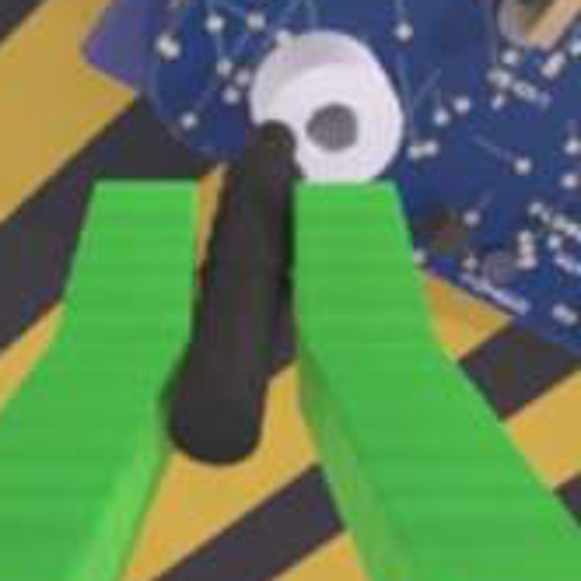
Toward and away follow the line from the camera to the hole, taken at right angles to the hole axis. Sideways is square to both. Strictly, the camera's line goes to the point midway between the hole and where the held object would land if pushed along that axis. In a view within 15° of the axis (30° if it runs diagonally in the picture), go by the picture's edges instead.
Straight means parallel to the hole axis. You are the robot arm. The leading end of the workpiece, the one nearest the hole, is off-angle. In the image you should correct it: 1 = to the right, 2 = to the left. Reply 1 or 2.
2

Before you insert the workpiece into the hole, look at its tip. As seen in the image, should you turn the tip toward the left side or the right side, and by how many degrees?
The left side, 15 degrees

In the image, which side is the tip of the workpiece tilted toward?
Right

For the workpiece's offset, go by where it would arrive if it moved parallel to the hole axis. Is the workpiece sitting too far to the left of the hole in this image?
Yes

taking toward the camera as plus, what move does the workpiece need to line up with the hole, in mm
-2.5 mm

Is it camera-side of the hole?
Yes.

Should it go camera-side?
No.
